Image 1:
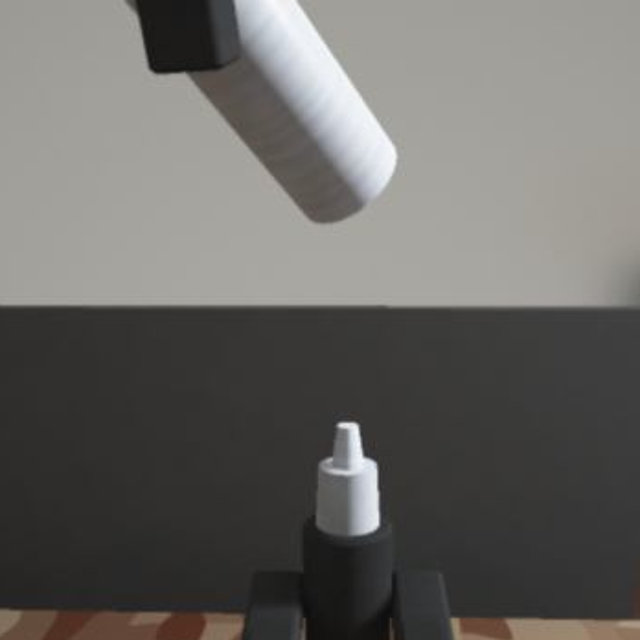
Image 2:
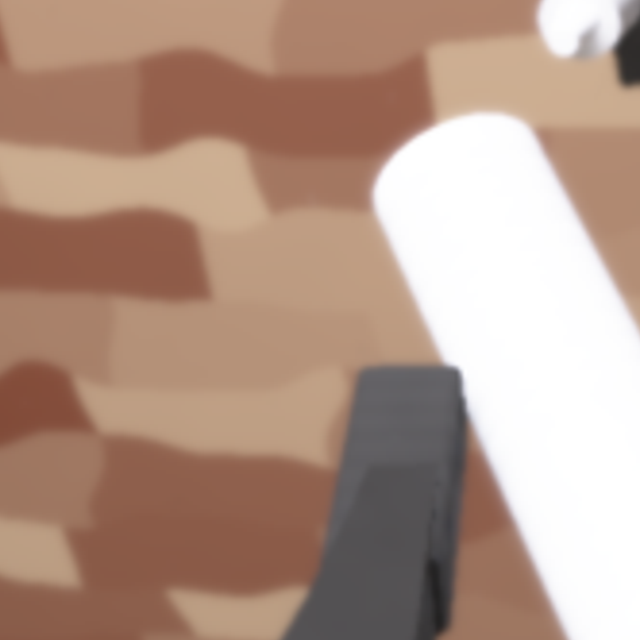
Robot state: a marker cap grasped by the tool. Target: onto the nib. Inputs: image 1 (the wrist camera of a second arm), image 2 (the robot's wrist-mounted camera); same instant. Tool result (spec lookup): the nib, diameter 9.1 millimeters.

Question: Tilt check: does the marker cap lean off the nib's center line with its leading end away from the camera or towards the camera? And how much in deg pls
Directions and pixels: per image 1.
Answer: away, 38°
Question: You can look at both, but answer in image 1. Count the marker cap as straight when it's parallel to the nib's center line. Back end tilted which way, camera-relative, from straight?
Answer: Toward the camera.
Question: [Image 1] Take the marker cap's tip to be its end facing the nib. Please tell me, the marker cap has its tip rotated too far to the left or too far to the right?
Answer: Too far to the right.
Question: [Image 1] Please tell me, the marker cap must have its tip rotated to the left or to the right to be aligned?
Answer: To the left.
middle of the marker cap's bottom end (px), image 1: (349, 182)
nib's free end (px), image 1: (347, 425)
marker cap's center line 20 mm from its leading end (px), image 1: (252, 53)
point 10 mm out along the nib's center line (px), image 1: (347, 354)
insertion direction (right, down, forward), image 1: [0.00, 0.96, 0.30]
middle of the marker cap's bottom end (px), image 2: (456, 174)
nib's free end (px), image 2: (563, 41)
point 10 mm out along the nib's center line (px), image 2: (533, 78)
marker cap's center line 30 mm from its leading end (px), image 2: (612, 491)
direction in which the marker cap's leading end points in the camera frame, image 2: [-0.42, -0.72, 0.55]
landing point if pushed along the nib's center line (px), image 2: (566, 38)
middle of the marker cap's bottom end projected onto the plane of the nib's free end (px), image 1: (349, 426)
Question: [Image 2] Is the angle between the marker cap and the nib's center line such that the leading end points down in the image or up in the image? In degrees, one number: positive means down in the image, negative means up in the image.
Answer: -27
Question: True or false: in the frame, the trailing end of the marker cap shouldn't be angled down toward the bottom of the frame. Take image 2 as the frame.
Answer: True
